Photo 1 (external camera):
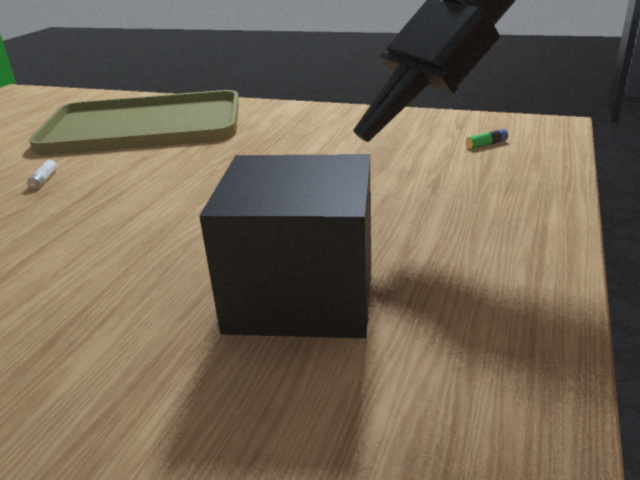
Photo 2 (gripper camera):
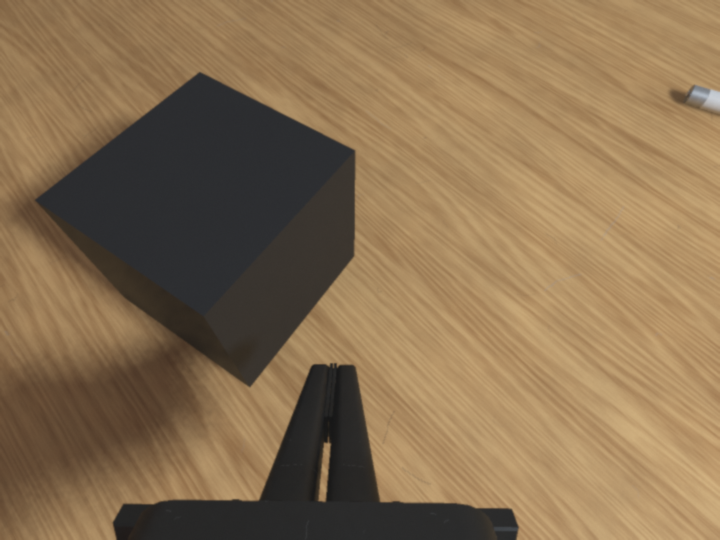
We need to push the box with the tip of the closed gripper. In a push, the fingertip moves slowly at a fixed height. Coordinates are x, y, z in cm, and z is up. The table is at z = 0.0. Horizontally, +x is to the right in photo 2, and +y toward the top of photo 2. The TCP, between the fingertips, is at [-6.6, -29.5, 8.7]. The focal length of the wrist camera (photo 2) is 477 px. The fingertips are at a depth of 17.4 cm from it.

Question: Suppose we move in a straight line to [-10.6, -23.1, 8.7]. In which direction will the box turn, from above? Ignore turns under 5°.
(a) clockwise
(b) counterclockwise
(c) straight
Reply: c

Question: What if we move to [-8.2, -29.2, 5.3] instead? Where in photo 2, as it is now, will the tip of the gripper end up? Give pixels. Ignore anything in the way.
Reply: [299, 392]

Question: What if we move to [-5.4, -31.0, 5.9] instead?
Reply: [364, 433]
